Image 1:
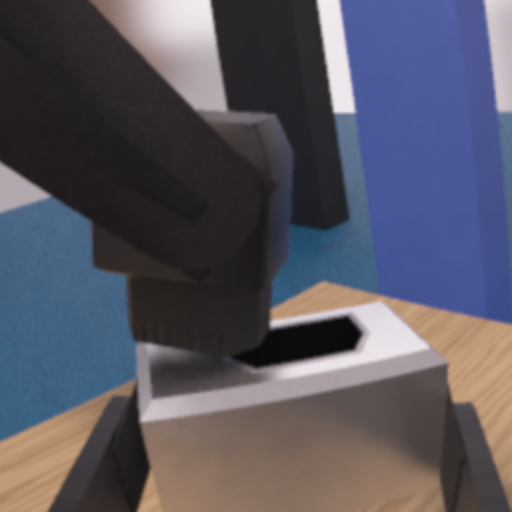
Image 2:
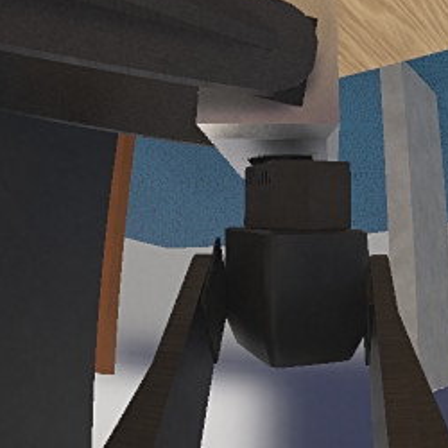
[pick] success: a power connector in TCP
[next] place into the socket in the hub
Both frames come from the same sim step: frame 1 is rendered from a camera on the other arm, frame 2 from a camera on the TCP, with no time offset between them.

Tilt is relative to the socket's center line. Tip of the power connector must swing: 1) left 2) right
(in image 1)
2

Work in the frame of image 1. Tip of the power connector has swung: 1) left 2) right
1

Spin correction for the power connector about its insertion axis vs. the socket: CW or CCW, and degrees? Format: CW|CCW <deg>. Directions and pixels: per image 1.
CCW 26

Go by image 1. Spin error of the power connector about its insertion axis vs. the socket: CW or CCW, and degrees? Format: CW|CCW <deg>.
CW 26
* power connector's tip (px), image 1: x=194, y=333
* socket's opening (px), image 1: x=295, y=342
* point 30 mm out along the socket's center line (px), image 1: x=282, y=171
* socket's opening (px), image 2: x=283, y=166
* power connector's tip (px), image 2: x=291, y=165
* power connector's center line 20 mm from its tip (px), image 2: x=290, y=266
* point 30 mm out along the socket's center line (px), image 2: x=281, y=298
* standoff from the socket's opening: 3.2 mm
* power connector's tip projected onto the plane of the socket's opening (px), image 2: x=291, y=149
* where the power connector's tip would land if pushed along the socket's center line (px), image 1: x=196, y=349
